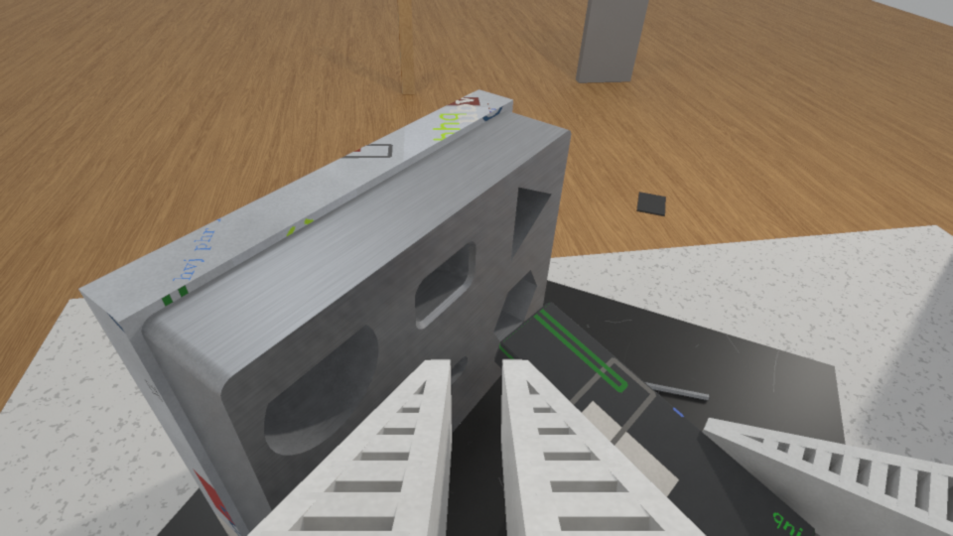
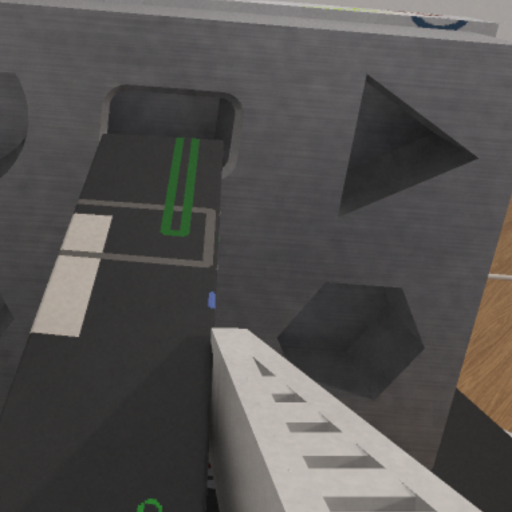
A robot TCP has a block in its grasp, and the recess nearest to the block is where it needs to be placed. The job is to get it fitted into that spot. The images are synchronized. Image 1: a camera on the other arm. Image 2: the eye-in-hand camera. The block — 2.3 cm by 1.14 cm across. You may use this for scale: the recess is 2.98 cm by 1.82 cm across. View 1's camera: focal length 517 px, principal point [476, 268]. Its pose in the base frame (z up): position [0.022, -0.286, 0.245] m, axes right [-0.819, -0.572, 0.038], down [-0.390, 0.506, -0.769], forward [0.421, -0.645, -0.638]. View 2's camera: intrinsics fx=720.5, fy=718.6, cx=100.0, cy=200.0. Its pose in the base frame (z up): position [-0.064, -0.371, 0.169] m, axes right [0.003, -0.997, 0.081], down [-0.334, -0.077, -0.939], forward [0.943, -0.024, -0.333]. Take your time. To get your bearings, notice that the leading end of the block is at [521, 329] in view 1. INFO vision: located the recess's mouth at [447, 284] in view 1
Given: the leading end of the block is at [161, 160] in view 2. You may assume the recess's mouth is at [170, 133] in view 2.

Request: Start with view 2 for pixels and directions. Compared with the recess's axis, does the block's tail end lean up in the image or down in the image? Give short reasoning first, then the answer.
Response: Leading end at [161, 160]
50 mm back along its center line: [127, 336]
If it were straight, that would be at [191, 270]
The difference has a component of 72.2 px down in the image
At about 6.78 px/mm, that's 72.2 / 6.78 = 10.6 mm
Its tail end leans asin(10.6 / 50) = 12° that way, so its leading end points up in the image
Answer: down

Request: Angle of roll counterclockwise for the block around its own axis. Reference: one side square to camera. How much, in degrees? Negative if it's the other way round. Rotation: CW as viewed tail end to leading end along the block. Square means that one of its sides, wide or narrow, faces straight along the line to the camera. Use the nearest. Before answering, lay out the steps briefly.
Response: Across its leading end, its midline runs from [106, 157] to [218, 164]
Square to the camera, that would run from [106, 150] to [217, 171]
So it's rolled about 8° counterclockwise
Answer: 8

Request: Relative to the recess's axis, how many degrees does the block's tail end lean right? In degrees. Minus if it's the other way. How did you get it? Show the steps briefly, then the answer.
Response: Leading end at [161, 160]
50 mm back along its center line: [127, 336]
If it were straight, that would be at [191, 270]
The difference has a component of 61.5 px left
At about 7.6 px/mm, that's 61.5 / 7.6 = 8.1 mm
Its tail end leans asin(8.1 / 50) = 9° that way, so its leading end points right
Answer: -9

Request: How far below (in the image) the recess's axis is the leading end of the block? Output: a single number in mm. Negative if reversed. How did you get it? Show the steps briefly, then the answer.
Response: Leading end at [161, 160], recess at [170, 133]
Gap along the axis ≈ 31.9 mm
Pushed straight in, it lands at [151, 122]
Its miss has a component of 11.1 px up in the image
Scale that way ≈ 4.13 px/mm
Offset = 11.1 / 4.13 = 2.7 mm
Answer: -2.7

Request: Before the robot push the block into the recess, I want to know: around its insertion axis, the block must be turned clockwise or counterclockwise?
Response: Clockwise

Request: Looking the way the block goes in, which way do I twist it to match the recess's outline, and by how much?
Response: Clockwise, 5°

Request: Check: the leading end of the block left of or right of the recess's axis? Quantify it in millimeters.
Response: left, 4.6 mm

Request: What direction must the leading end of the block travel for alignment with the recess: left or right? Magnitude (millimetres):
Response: right, 4.6 mm
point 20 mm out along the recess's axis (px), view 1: [496, 309]
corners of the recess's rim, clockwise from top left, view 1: [418, 287], [473, 242], [471, 281], [419, 328]
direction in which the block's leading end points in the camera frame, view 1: [-0.70, -0.62, 0.35]
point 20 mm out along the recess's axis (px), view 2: [179, 157]
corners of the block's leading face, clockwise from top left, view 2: [106, 134], [219, 141], [216, 186], [106, 179]
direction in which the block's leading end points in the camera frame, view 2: [0.16, -0.52, 0.84]
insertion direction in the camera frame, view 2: [0.00, -0.33, 0.94]
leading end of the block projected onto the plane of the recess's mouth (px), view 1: [438, 287]
